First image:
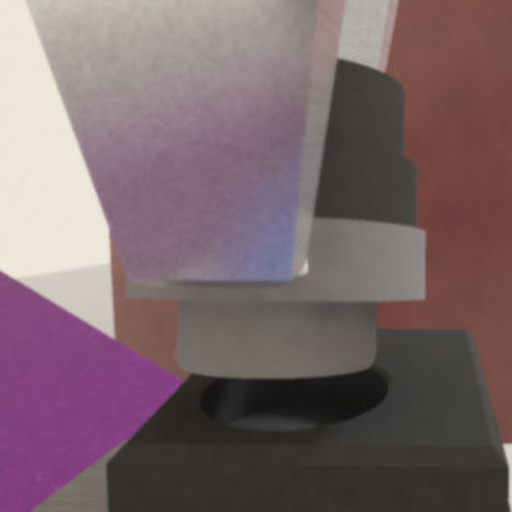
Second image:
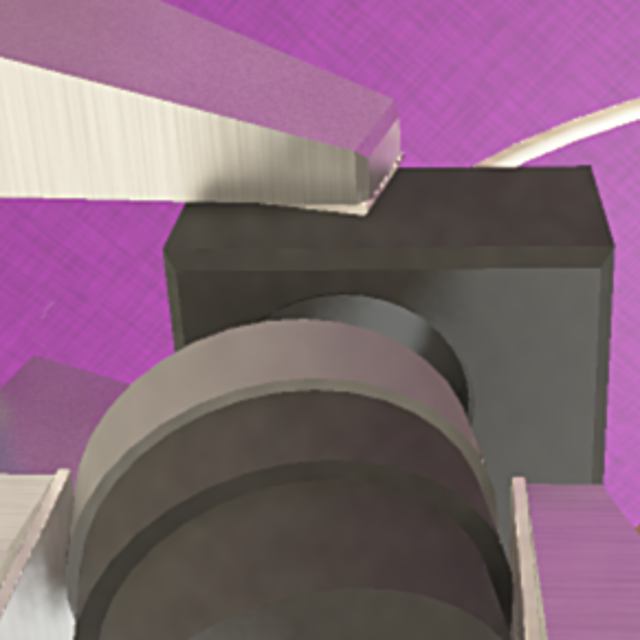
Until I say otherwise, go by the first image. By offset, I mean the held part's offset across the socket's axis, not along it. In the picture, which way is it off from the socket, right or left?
left
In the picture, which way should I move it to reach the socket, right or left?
right
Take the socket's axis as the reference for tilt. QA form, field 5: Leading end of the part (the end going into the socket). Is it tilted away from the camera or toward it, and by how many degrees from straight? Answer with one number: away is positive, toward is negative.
-13°
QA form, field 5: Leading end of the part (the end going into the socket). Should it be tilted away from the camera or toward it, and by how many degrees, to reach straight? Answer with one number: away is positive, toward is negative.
13°
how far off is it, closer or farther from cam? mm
closer, 7 mm
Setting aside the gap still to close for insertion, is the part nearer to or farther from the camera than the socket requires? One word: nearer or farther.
nearer
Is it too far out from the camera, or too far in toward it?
Too far in toward the camera, 7 mm.
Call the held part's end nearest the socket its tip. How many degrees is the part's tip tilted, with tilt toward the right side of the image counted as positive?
-3°
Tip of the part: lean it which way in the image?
Right
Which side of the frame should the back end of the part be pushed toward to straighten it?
Left
